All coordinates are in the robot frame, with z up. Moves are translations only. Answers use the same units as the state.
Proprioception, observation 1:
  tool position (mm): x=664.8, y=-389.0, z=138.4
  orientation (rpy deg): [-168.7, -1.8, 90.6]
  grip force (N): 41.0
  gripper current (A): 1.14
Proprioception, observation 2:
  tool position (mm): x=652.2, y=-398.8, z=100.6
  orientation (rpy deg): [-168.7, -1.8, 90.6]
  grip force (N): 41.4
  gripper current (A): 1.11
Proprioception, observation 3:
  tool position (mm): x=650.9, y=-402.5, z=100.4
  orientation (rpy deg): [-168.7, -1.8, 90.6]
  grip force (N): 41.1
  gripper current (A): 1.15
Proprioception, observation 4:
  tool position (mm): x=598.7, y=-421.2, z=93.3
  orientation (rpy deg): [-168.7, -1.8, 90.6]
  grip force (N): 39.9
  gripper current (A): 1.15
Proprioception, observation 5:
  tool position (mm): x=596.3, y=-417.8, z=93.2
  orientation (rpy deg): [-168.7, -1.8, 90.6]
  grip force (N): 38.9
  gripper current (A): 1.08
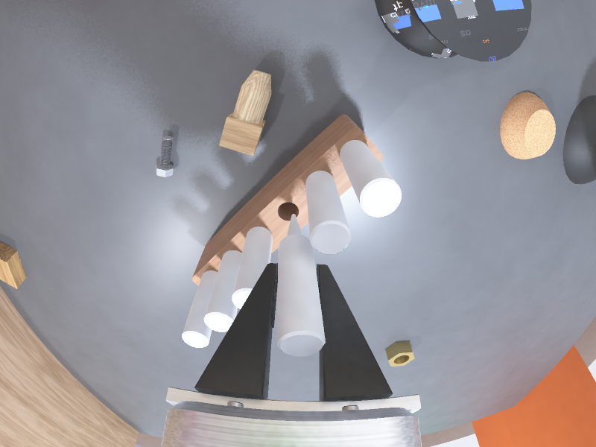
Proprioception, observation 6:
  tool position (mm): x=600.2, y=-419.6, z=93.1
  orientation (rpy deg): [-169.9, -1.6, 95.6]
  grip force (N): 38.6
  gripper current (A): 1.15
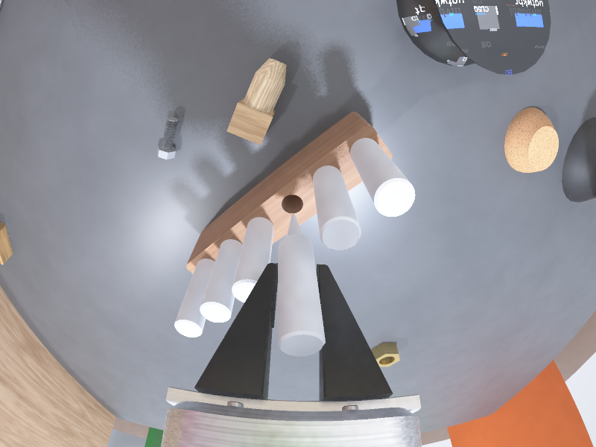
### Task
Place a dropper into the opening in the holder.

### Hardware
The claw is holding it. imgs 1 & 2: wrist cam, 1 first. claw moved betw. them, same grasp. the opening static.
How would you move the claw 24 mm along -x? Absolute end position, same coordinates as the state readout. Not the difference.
x=576.2, y=-419.6, z=93.1
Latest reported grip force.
38.6 N
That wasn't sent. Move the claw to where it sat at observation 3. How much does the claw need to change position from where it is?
x=50.7, y=17.1, z=7.3
